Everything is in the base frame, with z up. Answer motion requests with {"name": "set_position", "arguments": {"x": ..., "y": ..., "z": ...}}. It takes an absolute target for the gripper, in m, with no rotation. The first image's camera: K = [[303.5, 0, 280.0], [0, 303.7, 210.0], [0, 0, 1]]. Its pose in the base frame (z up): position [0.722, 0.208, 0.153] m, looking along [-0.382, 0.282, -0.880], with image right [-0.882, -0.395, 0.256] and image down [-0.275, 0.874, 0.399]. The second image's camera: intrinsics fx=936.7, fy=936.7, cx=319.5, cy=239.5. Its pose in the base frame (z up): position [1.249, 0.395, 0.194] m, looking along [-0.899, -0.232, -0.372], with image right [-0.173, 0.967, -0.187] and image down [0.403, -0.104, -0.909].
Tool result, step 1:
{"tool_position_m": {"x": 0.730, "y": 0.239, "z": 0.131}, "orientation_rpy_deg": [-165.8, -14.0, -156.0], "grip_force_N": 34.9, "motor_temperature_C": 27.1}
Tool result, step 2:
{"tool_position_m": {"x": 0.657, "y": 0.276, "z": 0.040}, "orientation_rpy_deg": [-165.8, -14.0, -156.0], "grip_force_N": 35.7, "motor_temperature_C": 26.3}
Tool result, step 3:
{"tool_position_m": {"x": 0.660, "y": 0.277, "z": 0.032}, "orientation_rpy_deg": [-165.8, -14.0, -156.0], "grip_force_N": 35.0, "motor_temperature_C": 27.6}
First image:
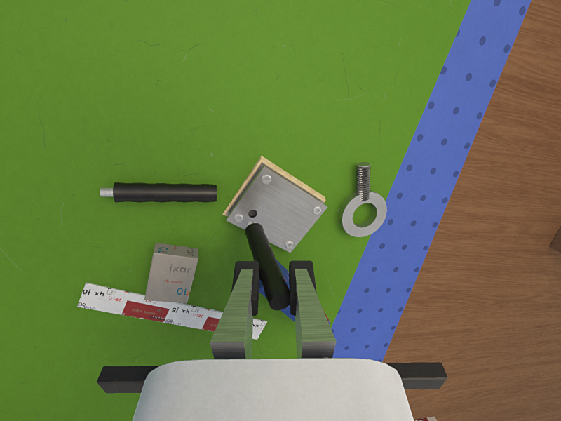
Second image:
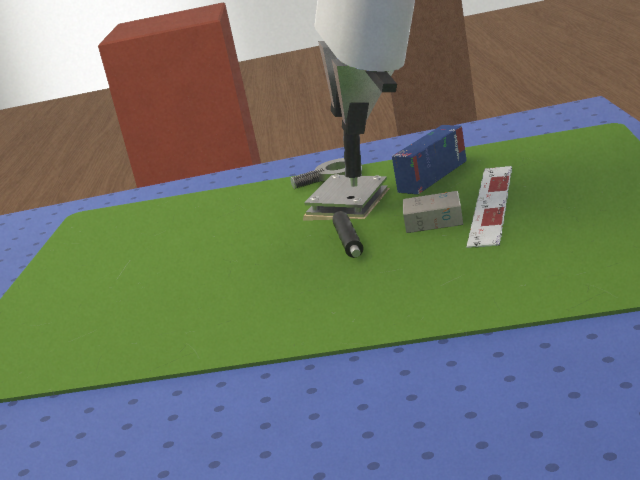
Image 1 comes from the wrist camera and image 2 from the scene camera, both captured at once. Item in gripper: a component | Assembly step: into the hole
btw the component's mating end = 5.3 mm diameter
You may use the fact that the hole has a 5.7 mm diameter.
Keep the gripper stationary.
{"name": "set_position", "arguments": {"x": 0.660, "y": 0.277, "z": 0.032}}
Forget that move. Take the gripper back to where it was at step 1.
{"name": "set_position", "arguments": {"x": 0.730, "y": 0.239, "z": 0.131}}
